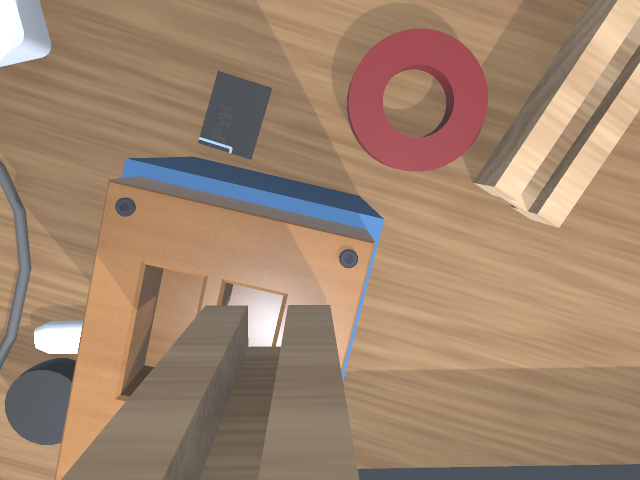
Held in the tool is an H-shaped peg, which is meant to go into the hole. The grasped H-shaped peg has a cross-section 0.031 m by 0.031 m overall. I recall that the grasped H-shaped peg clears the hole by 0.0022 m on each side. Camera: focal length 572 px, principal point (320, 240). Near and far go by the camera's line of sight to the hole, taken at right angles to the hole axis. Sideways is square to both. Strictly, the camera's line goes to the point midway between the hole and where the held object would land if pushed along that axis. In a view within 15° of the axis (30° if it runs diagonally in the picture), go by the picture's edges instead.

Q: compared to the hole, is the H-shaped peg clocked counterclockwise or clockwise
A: counterclockwise
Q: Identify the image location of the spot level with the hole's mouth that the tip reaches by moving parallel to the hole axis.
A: (269, 362)
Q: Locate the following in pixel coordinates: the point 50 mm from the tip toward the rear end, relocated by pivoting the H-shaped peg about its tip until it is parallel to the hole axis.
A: (244, 477)
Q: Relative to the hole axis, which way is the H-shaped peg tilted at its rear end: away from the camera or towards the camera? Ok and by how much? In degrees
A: towards, 3 degrees
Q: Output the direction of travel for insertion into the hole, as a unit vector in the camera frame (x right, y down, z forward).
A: [-0.01, -0.15, 0.99]
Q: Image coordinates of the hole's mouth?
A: (200, 347)
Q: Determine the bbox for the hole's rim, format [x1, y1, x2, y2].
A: [119, 268, 282, 422]
